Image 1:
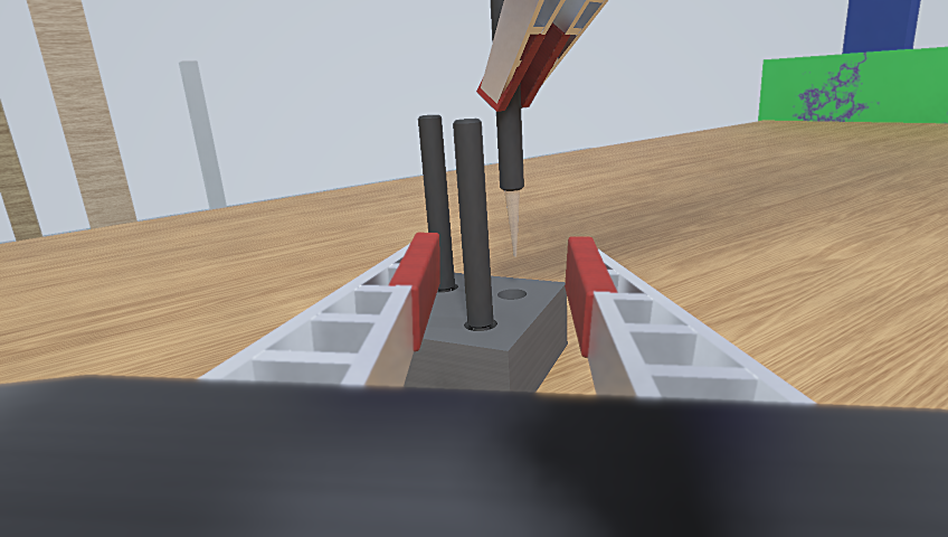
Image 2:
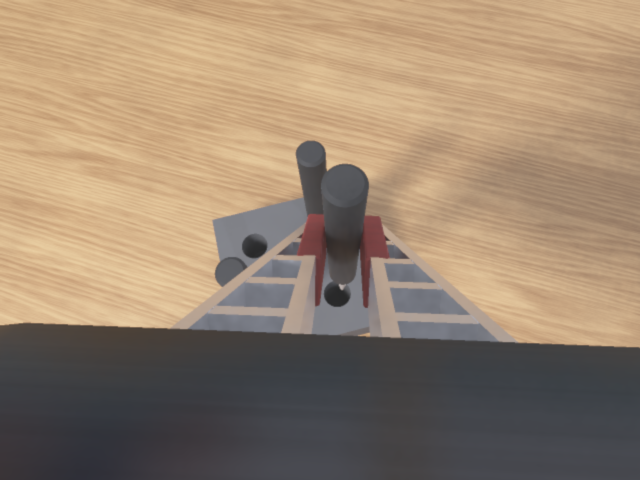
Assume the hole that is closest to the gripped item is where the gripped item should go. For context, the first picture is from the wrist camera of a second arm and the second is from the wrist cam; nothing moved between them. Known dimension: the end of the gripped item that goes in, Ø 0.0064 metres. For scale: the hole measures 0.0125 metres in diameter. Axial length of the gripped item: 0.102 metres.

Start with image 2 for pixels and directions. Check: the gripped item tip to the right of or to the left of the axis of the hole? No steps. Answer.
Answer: right
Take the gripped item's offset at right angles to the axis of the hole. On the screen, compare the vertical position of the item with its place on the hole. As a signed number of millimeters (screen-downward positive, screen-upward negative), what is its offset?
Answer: +0.9 mm
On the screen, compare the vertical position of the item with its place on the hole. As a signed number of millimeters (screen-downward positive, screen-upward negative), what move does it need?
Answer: -0.9 mm
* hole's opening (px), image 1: (512, 294)
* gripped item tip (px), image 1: (515, 256)
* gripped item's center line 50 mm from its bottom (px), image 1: (509, 133)
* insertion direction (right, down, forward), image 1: [0.07, 0.95, 0.31]
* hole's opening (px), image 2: (337, 293)
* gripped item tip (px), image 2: (342, 288)
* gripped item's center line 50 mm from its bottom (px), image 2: (343, 255)
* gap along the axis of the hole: 16.2 mm
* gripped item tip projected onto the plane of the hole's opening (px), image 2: (341, 295)
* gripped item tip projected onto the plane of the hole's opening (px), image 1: (516, 293)
